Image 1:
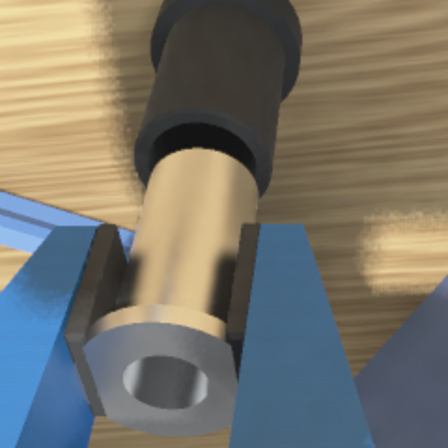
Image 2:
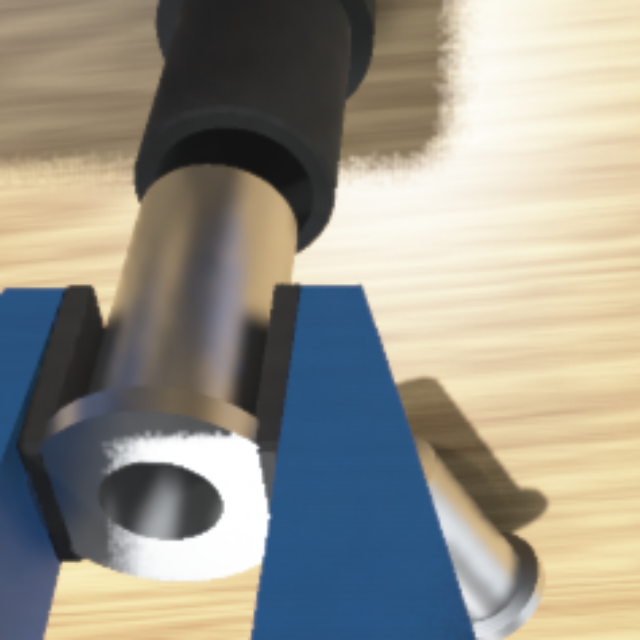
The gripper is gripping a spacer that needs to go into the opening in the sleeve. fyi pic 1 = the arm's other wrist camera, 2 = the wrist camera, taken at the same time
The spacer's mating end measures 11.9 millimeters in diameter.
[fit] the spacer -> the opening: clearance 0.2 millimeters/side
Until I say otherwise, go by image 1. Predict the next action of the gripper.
Shift the spacer 0.7 mm left. Then slide it straight in.
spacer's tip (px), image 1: (204, 192)
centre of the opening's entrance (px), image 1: (202, 167)
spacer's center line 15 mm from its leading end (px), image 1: (184, 290)
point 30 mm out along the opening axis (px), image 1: (159, 374)
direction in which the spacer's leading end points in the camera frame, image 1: [0.01, -0.69, 0.72]
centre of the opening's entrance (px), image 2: (234, 193)
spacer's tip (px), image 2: (217, 229)
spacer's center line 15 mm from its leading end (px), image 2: (189, 369)
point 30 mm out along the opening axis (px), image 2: (176, 491)
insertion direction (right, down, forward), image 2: [0.01, -0.69, 0.72]
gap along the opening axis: 4.5 mm
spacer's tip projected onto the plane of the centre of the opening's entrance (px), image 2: (225, 192)
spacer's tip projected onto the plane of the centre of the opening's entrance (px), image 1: (209, 167)
